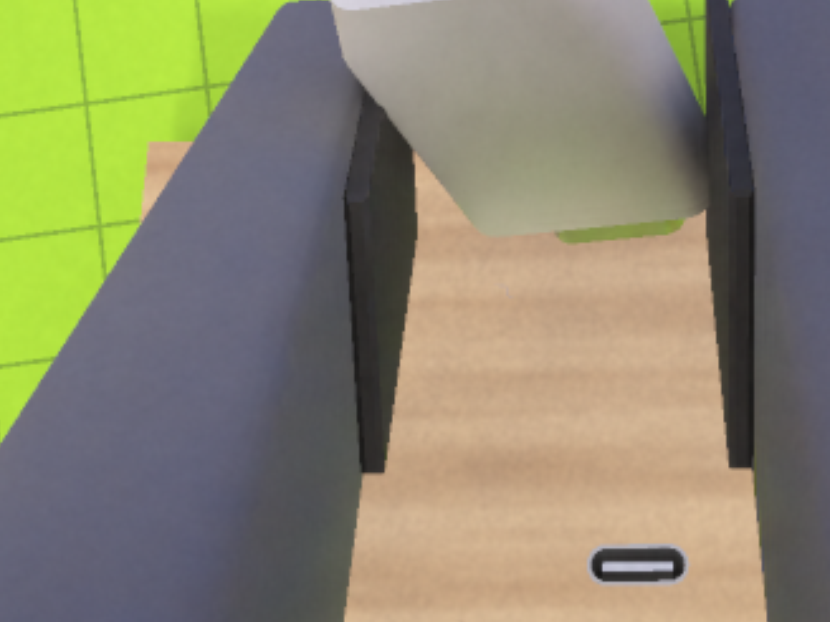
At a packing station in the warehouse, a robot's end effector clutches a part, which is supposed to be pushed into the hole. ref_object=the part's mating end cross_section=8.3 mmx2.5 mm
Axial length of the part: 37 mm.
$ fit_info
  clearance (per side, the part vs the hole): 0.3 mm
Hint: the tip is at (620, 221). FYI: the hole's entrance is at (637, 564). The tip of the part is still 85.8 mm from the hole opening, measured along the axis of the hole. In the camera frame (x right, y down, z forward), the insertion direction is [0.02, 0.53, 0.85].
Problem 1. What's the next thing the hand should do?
Tilt the part's rear end 13° right, pivoting on its tip. Move the part 1 mm right. Then push it straight in.
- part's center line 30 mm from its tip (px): (485, 8)
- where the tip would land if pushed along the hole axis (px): (622, 568)
